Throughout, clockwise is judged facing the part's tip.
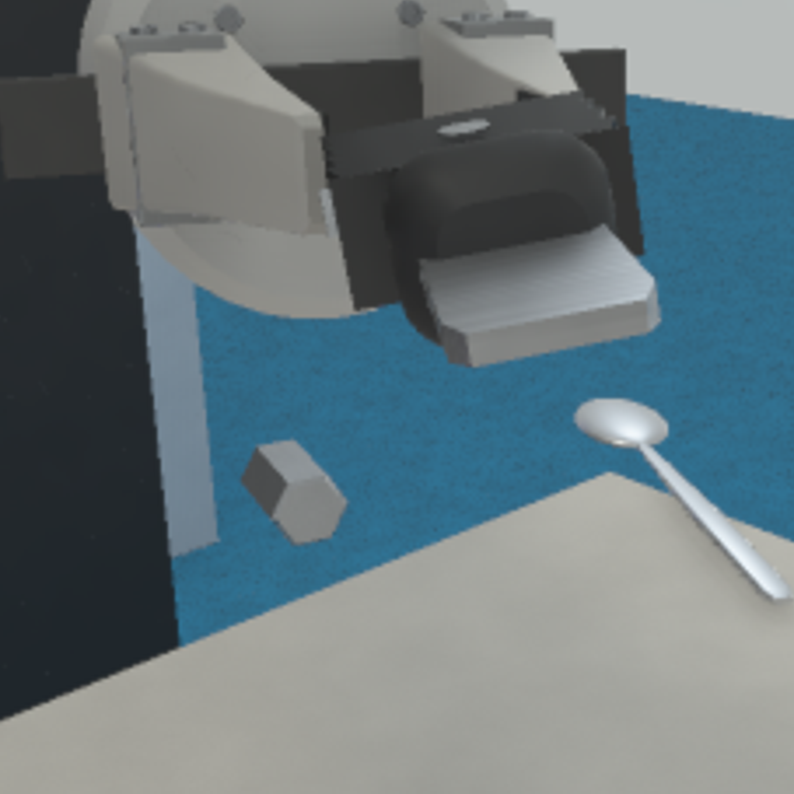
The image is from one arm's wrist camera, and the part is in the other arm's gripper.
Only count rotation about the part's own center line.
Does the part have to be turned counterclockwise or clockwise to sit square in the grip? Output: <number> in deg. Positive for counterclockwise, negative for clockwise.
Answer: -8

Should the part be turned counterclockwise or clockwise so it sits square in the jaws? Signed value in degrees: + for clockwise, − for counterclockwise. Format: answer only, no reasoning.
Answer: 8
